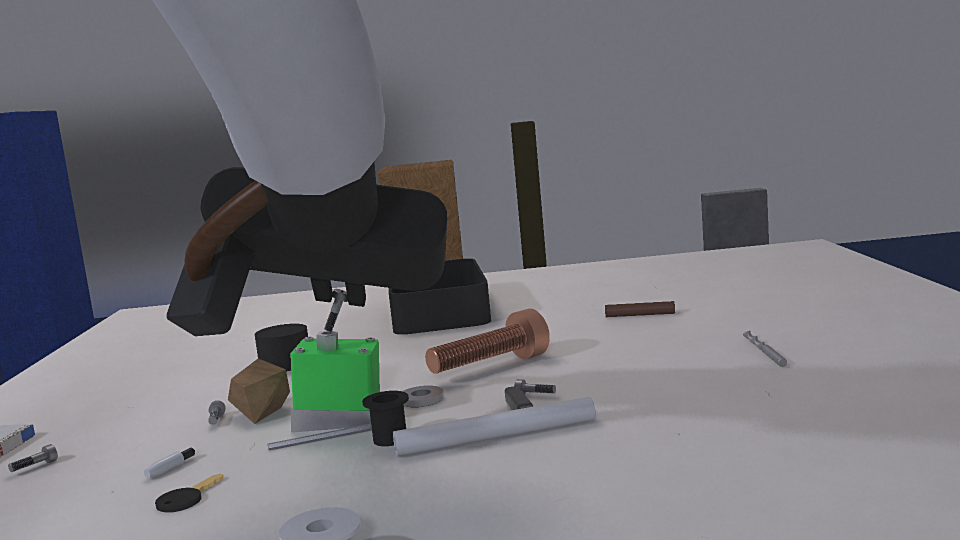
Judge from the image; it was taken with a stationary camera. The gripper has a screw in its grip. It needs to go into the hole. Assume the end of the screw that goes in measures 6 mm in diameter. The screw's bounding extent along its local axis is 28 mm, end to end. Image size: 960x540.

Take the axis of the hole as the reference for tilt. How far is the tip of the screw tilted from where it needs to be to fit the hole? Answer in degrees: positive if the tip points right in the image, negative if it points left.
-21°
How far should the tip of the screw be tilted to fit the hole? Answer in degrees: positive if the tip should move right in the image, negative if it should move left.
+21°
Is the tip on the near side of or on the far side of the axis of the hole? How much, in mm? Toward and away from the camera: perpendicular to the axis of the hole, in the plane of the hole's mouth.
Unclear from this view: somewhere between 1 mm to the near side and 10 mm to the far side. I'd look again from closer, or from another side.
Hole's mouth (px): (327, 333)
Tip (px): (327, 330)
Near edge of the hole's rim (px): (327, 334)
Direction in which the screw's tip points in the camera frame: [-0.36, 0.92, 0.12]
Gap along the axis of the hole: 1 mm
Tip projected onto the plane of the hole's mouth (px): (327, 331)
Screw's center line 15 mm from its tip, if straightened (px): (327, 308)
